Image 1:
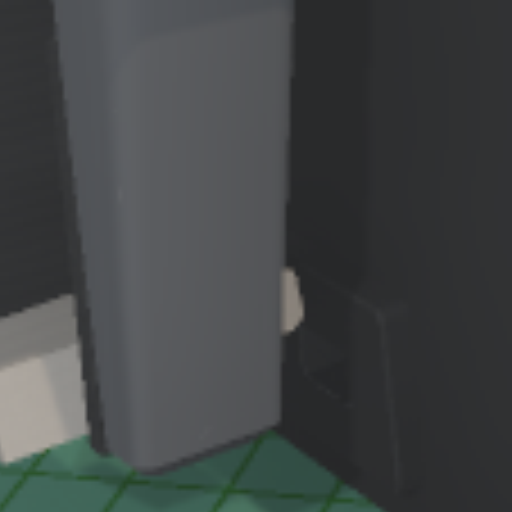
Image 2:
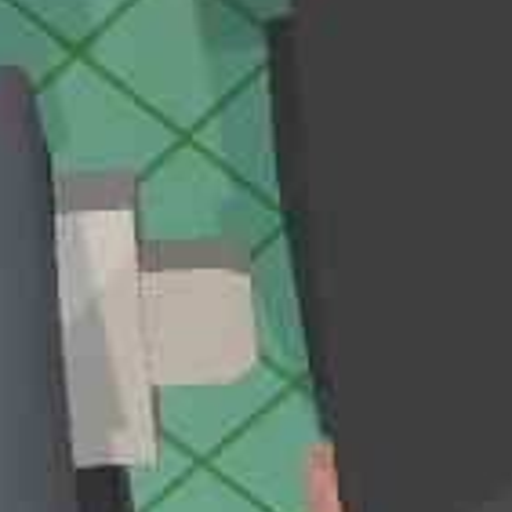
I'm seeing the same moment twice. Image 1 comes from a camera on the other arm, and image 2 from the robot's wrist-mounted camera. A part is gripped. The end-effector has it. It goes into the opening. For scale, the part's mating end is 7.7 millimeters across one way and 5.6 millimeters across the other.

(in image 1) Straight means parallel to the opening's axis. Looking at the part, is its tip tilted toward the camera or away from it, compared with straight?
toward
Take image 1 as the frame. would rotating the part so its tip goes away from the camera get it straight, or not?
yes
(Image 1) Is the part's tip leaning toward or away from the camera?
It's leaning toward the camera.
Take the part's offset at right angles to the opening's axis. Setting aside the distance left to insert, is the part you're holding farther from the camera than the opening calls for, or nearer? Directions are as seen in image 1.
Nearer
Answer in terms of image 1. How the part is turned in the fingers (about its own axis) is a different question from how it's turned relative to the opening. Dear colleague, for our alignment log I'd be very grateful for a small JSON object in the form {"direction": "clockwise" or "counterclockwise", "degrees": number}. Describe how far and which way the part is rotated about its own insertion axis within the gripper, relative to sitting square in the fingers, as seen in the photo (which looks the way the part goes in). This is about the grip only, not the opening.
{"direction": "counterclockwise", "degrees": 14.1}
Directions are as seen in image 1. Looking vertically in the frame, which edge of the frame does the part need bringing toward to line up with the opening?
The bottom edge
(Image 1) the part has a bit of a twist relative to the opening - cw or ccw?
ccw
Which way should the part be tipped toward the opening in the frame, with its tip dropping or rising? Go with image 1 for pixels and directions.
rising
